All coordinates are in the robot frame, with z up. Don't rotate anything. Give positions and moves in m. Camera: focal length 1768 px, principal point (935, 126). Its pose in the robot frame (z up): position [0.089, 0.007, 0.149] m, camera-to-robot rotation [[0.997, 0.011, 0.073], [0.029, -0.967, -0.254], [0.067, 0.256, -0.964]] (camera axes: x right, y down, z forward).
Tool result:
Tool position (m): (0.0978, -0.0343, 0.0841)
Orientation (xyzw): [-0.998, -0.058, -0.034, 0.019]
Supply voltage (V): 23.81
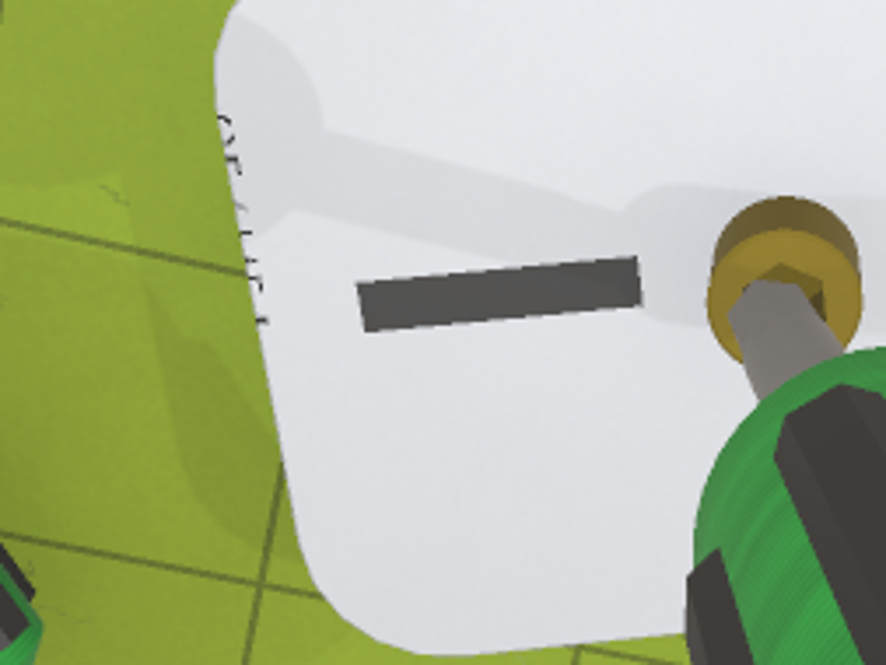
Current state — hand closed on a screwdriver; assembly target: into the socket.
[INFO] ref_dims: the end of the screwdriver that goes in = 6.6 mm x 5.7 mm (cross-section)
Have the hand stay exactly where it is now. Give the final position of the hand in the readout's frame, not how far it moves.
(0.0978, -0.0343, 0.0841)

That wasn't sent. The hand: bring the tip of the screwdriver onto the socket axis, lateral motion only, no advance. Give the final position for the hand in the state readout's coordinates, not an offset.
(0.0989, -0.0339, 0.0841)

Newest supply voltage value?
23.81 V
